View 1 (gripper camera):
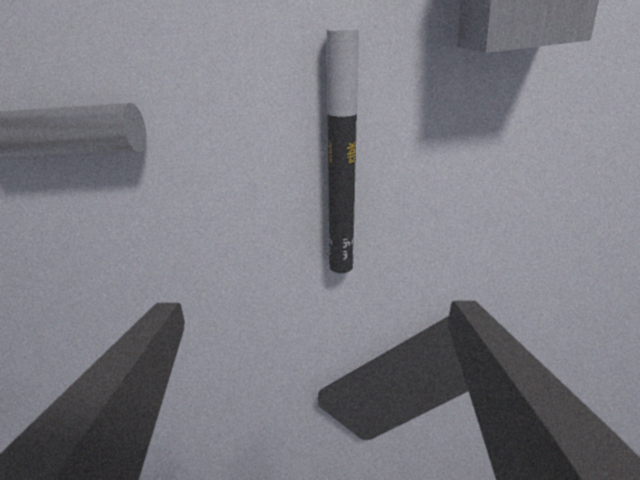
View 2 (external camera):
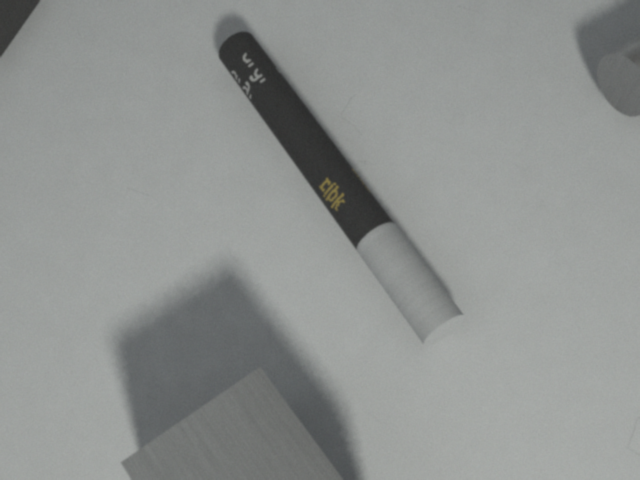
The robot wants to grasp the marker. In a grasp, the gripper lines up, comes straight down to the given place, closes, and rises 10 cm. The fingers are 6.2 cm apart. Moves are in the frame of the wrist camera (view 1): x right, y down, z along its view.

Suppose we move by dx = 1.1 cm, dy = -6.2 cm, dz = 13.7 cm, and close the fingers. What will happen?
It's held firmly, and lifts cleanly.

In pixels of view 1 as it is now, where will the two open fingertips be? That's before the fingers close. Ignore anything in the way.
(283, 162) and (390, 161)
